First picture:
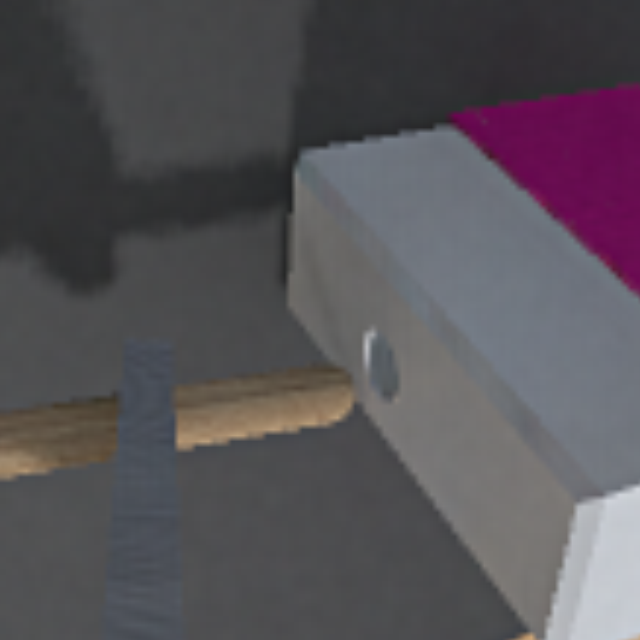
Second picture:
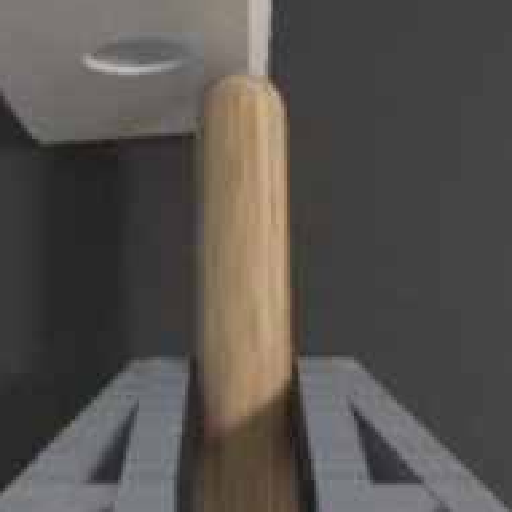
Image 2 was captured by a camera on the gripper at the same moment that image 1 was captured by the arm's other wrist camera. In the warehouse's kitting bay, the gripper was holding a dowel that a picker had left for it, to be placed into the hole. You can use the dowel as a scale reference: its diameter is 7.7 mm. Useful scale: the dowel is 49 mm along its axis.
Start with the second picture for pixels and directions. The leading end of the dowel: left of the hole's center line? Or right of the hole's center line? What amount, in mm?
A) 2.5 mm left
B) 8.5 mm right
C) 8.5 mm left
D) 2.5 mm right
B
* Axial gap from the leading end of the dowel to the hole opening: 0.2 mm
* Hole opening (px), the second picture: [140, 56]
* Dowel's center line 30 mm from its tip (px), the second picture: [244, 431]

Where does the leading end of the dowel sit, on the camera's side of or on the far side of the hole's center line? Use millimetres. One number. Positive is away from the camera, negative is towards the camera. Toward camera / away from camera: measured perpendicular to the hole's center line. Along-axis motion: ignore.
6.4

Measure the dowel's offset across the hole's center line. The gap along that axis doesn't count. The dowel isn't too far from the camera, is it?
Yes, it is.
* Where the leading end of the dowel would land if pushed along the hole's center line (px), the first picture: [353, 388]

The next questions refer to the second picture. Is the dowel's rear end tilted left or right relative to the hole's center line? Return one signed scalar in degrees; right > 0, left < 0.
-4
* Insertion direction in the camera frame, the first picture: [0.90, -0.20, 0.39]
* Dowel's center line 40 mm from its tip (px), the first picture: [54, 436]
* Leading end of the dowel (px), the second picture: [239, 73]
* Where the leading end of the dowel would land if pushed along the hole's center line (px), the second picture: [239, 71]
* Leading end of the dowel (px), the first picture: [352, 388]
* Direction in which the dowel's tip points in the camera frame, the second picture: [0.00, -0.95, 0.31]
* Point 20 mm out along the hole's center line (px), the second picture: [154, 300]
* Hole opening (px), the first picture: [381, 366]
